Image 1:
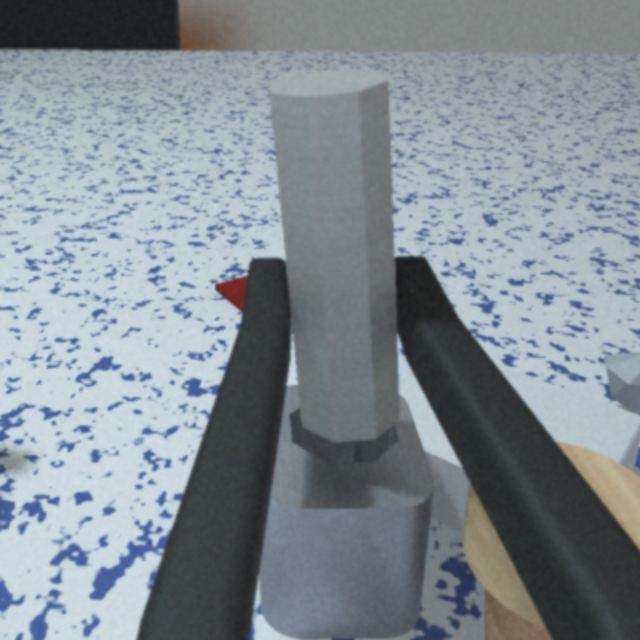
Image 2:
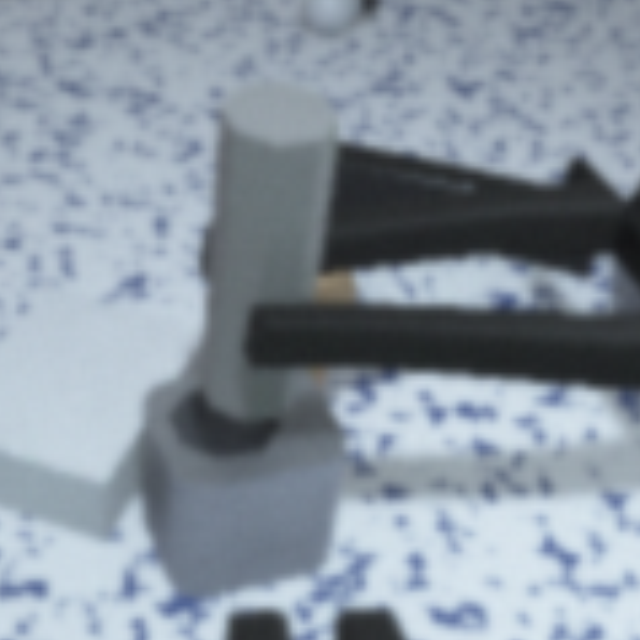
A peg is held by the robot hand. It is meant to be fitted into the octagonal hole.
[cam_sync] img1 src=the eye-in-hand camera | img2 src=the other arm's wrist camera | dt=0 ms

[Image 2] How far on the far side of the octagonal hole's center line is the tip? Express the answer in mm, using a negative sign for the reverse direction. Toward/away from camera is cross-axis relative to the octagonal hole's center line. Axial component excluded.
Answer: +2.4
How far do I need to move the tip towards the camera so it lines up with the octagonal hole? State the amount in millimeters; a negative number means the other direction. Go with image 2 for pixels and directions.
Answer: +2.4
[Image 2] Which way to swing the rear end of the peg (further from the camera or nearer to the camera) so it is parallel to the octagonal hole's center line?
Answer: further
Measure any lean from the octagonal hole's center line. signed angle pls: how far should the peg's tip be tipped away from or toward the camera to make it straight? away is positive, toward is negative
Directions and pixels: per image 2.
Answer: -5°
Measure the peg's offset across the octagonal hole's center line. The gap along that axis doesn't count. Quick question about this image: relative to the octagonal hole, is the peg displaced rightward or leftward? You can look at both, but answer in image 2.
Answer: It's displaced rightward.
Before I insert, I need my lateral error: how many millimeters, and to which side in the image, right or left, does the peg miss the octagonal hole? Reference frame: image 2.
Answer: 5.6 mm, right
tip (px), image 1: (348, 409)
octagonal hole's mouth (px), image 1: (342, 427)
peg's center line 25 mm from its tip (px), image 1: (342, 319)
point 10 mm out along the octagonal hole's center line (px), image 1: (344, 394)
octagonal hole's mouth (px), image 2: (224, 420)
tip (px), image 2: (249, 385)
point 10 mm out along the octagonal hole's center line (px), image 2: (226, 389)
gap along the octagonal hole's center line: 9.9 mm
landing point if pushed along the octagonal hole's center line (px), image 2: (247, 415)
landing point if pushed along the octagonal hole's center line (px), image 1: (346, 442)
